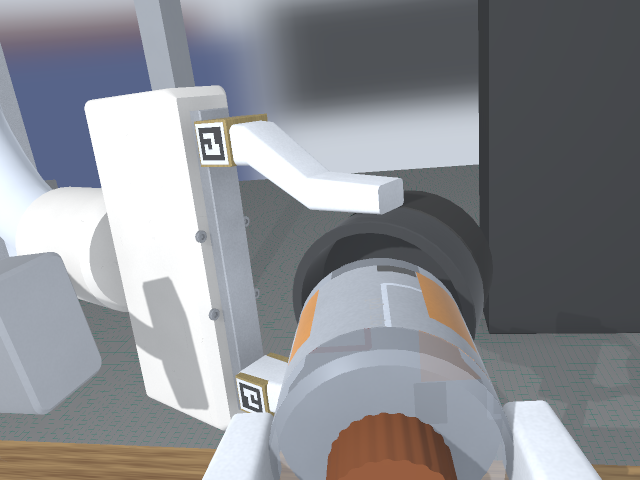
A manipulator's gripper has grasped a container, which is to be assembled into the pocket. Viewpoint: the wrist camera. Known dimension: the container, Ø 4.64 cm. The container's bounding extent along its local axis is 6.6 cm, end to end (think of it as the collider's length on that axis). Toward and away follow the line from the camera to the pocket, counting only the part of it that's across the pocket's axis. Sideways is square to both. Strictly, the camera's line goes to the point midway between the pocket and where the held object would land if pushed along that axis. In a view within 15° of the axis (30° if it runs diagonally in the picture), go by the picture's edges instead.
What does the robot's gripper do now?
Tilt the container's tail end 16° to the left and 11° further from the camera, pivoting on its leading end. Shift the container 3.6 mm to the left and 2.1 mm further from the camera. Then push it straight in.
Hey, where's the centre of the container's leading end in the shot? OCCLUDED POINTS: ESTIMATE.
(379, 331)
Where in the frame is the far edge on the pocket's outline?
(338, 368)
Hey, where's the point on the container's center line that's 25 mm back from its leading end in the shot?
(383, 380)
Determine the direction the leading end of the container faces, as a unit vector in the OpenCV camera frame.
[0.08, -0.29, 0.95]
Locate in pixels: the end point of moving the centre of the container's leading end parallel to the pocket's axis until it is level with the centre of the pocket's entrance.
(390, 316)
